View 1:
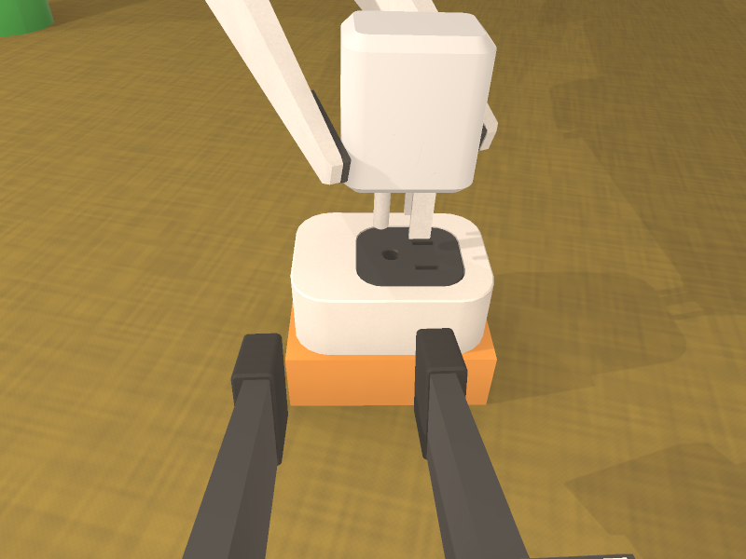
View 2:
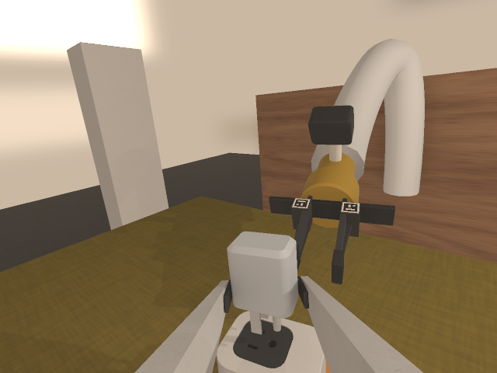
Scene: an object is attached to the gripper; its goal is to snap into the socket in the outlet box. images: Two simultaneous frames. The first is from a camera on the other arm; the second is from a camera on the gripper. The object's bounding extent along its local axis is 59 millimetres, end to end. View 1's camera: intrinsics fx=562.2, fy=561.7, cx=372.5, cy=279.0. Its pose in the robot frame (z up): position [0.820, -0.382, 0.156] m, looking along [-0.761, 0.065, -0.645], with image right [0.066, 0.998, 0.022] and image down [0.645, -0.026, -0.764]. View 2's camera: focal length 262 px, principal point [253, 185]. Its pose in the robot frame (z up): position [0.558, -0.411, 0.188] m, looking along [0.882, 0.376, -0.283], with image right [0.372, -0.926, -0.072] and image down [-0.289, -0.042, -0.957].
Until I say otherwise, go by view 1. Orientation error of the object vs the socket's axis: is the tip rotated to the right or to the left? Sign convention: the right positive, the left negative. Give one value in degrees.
-1
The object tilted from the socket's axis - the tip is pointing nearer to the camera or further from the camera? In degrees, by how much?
1 degree further
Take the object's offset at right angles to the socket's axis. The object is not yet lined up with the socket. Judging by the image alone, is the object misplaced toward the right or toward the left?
Toward the left
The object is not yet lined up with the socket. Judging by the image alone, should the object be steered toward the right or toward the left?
Toward the right
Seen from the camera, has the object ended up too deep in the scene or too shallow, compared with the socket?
Too shallow
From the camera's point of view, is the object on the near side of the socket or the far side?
The near side.
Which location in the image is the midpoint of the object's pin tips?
[399, 225]
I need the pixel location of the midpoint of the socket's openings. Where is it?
[408, 254]
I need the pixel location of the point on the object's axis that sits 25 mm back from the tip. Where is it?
[406, 152]
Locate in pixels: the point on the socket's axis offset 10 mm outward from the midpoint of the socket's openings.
[410, 228]
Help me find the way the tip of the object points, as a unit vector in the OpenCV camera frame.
[-0.04, 0.75, 0.66]
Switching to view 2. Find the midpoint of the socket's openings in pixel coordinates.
[263, 340]
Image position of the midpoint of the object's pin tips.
[268, 326]
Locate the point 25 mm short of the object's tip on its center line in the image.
[265, 292]
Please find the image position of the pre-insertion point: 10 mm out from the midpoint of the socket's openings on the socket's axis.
[262, 328]
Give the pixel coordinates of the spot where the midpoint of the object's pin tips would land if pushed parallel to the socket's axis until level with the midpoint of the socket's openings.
[269, 341]
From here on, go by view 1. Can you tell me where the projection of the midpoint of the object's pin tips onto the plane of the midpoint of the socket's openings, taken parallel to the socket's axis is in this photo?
[397, 255]
